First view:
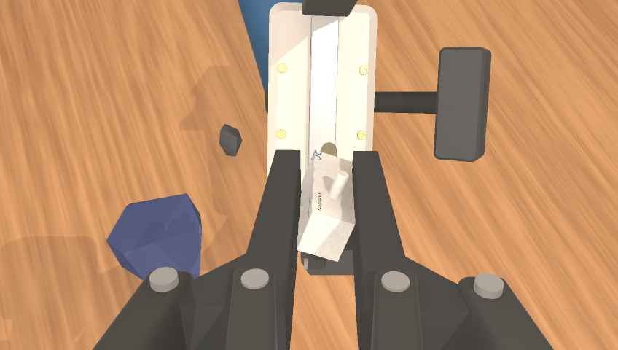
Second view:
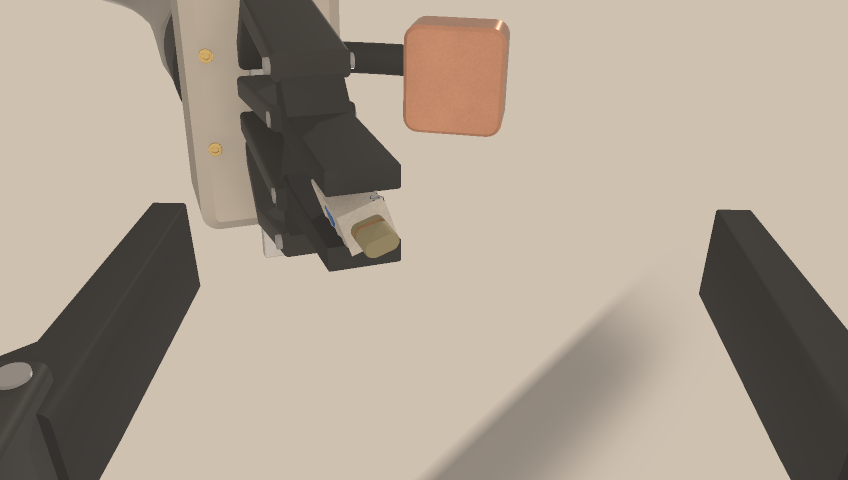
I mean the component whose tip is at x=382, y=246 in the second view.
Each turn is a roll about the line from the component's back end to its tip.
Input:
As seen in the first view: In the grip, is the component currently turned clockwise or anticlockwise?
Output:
clockwise

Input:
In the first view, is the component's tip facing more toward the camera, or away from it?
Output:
away

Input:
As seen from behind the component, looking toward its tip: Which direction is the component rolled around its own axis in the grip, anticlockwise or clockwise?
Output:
clockwise

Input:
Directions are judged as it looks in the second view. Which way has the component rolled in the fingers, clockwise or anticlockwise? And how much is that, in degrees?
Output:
18.8 deg anticlockwise
